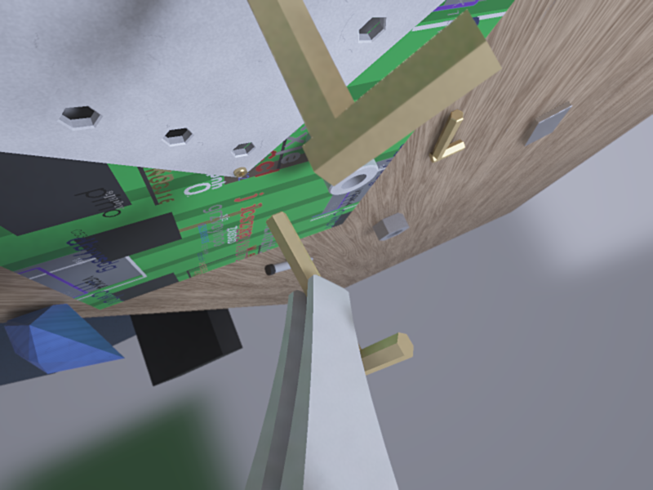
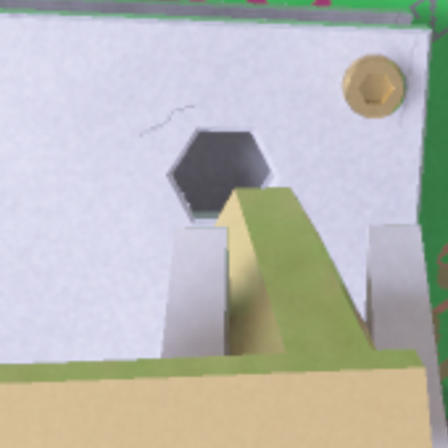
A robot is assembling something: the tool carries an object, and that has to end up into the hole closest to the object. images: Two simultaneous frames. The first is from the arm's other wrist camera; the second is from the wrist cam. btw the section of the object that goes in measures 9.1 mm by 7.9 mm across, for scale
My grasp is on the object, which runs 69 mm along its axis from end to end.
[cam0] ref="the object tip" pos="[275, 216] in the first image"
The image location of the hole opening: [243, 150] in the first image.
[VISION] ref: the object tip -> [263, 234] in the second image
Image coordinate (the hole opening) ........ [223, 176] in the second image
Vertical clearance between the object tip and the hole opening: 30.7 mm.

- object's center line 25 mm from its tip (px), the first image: [305, 271]
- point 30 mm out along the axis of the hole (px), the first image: [271, 215]
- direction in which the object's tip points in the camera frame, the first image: [-0.49, -0.86, 0.16]
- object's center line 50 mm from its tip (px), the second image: [312, 373]
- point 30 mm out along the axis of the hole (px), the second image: [260, 256]
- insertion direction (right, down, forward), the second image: [-0.15, -0.15, 0.98]
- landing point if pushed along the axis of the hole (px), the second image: [225, 156]
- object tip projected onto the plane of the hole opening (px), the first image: [247, 150]
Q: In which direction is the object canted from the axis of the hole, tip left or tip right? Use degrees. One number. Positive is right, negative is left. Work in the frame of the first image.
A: -6
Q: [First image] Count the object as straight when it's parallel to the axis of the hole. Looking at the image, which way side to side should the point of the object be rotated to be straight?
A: Right
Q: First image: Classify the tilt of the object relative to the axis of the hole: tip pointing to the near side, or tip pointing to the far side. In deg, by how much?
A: near side, 1°
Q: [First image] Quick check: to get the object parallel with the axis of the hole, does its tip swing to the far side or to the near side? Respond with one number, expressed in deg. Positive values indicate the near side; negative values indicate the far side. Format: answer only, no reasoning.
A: -1
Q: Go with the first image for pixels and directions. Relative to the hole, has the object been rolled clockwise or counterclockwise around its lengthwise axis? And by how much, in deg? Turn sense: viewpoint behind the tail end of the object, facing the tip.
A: counterclockwise, 4°
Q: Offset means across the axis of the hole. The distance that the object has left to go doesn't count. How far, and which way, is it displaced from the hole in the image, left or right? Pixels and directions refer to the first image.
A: 1.2 mm right
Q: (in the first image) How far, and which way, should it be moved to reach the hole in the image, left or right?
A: 1.2 mm left
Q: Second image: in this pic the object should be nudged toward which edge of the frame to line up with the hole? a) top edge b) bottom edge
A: b
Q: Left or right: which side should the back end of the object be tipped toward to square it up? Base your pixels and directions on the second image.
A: Right
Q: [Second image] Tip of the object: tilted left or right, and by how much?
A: Right by 3°
